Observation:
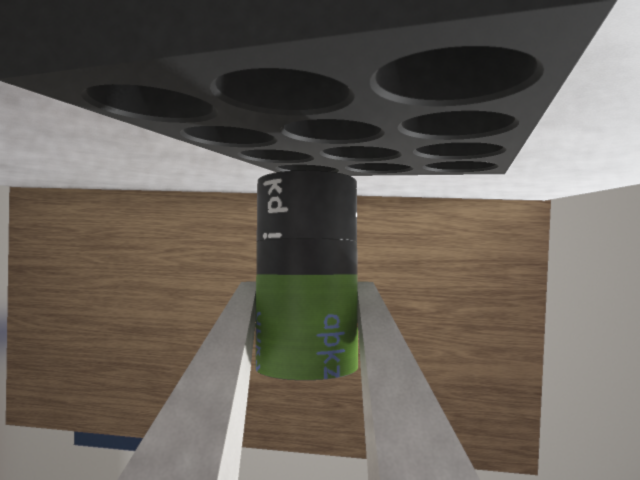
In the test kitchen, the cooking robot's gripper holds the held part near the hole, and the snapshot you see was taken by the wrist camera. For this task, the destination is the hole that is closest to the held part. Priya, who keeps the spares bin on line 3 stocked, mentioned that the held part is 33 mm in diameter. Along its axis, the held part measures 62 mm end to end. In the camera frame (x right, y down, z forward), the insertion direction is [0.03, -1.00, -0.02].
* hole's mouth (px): (332, 133)
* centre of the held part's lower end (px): (307, 181)
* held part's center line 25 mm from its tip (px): (307, 256)
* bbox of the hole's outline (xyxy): [283, 120, 380, 143]
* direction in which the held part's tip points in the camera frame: [0.00, -1.00, 0.07]
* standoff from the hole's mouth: 17.5 mm
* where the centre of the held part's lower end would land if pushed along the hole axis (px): (308, 128)
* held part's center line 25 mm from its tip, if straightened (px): (304, 256)

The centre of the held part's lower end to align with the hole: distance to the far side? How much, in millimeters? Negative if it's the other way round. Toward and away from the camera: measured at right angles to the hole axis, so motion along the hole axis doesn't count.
+5.1

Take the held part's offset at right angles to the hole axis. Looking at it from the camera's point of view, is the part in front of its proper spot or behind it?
front

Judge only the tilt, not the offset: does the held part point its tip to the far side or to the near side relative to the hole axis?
far side

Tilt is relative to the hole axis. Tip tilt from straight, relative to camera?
5.4° away from the camera.

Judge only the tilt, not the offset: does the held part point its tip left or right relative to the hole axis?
left
